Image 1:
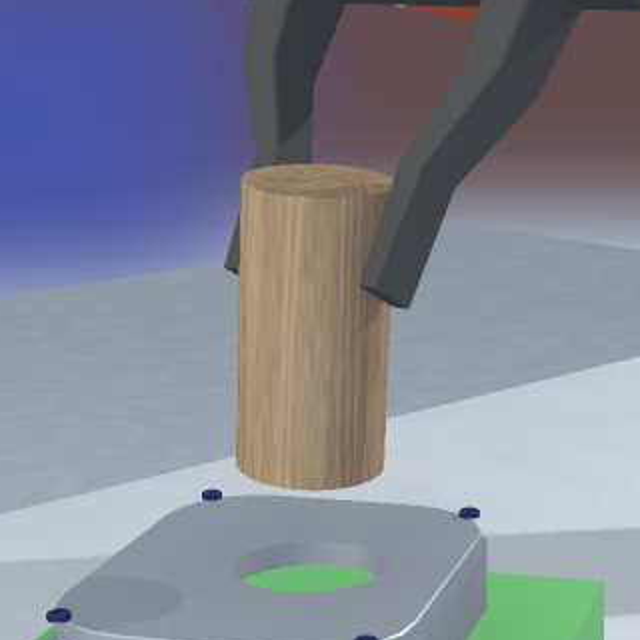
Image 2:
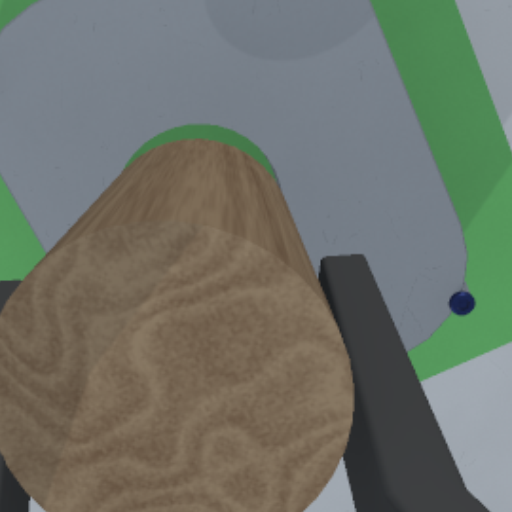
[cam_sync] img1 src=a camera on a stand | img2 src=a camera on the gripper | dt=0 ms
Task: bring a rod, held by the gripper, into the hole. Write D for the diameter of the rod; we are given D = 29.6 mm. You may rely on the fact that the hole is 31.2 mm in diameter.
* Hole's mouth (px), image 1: (309, 565)
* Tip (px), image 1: (310, 462)
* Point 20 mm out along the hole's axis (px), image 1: (307, 470)
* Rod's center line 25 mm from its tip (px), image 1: (313, 343)
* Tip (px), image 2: (194, 234)
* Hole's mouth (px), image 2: (197, 209)
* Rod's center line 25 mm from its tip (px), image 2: (185, 282)
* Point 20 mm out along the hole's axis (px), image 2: (205, 238)
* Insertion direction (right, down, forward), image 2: [0.02, -0.31, 0.95]
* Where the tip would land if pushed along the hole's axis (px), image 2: (187, 203)
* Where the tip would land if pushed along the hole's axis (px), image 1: (312, 568)
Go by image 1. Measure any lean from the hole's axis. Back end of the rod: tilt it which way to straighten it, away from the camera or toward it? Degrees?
Away from the camera, 5°
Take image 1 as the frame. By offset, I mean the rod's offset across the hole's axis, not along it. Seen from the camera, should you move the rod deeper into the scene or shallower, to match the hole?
Deeper
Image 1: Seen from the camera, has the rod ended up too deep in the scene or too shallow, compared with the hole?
Too shallow
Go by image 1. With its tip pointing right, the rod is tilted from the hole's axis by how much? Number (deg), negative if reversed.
-3
